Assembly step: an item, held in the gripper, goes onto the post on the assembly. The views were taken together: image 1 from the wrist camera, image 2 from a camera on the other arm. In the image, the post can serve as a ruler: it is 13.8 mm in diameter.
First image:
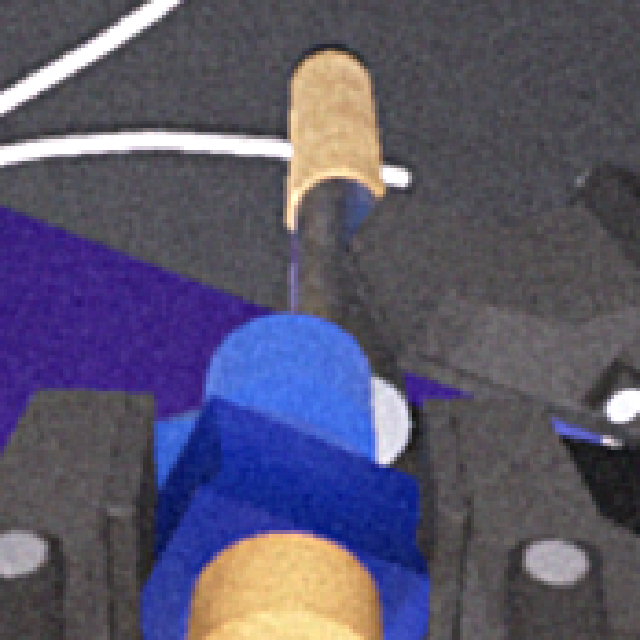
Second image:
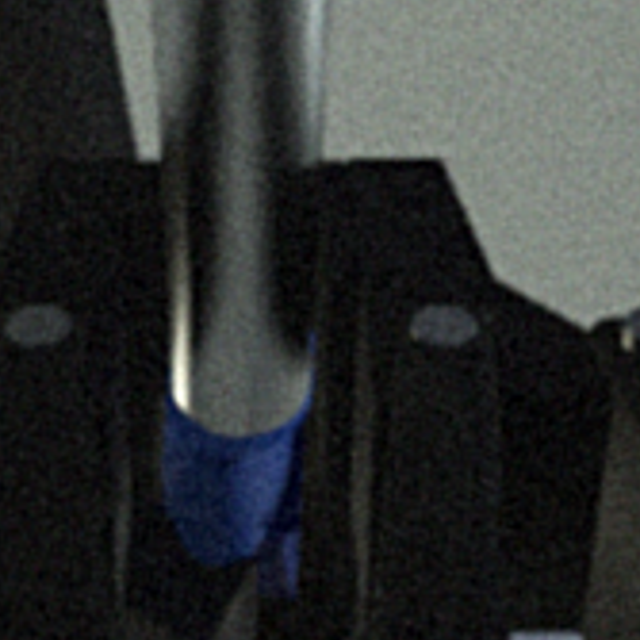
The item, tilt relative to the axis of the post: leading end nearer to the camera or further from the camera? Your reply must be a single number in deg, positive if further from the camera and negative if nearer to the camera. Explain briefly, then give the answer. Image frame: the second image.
Leading end at (227, 306)
30 mm back along its center line: (229, 457)
If it were straight, that would be at (229, 457)
The difference has a component of 0.0 px further from the camera
At about 7.63 px/mm, that's 0.0 / 7.63 = 0.0 mm
Its rear end leans asin(0.0 / 30) = 0° that way
Answer: 0

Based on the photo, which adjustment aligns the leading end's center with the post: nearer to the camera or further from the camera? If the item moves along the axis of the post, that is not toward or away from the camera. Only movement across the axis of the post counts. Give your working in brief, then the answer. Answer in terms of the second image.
The second image: leading end at (227, 306), post at (241, 374)
The first image: leading end at (289, 384), post at (348, 425)
Let g be the gap along the axis, d the offset away from the second image's camera, and s the offset to the right in the second image
s ≈ -1.3 mm
In the second image it looks -6.9 mm out along the axis: 0.55 g - 0.84 d - 0.01 s = -6.9
In the first image it looks -6.3 mm across the axis (right is positive): -0.82 d - 0.57 s = -6.3
Solving: g = 0.5 mm, d = 8.6 mm
Answer: nearer

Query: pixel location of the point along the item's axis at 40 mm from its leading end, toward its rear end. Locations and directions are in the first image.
(285, 617)

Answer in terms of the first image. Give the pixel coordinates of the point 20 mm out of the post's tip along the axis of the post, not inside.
(354, 529)

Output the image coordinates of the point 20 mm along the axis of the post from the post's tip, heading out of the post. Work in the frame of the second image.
(241, 478)

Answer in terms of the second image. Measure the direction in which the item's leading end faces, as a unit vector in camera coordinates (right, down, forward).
[0.00, -0.72, -0.69]

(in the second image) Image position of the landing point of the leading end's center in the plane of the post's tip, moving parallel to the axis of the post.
(227, 303)

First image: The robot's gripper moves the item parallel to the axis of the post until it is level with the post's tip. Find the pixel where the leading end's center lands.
(289, 382)
